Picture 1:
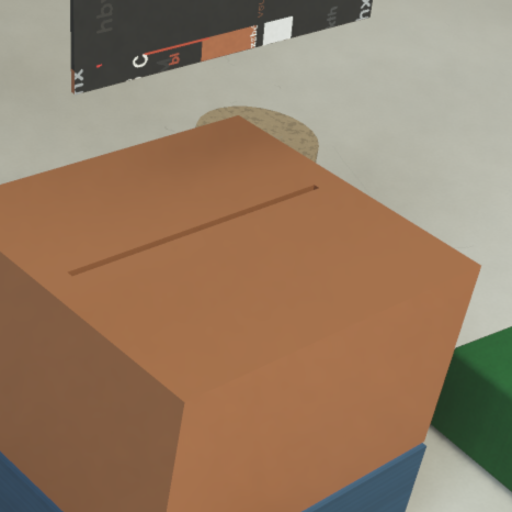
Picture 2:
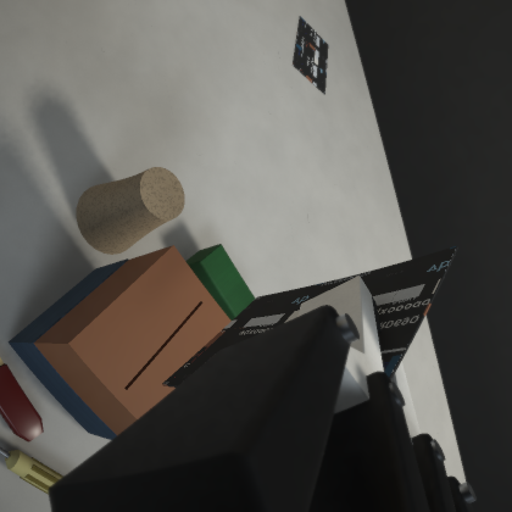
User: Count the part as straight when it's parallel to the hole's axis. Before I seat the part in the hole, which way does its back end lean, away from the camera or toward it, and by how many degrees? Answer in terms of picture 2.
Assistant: Toward the camera, by 5 degrees.
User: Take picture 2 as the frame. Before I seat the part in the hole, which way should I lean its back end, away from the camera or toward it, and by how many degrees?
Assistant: Away from the camera, by 5 degrees.
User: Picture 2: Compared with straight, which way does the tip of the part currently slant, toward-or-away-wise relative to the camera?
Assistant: Away from the camera
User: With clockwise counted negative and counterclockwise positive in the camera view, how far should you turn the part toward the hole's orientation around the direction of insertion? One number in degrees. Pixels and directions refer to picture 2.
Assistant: +7°
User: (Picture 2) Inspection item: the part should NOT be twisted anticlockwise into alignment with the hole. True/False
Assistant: False
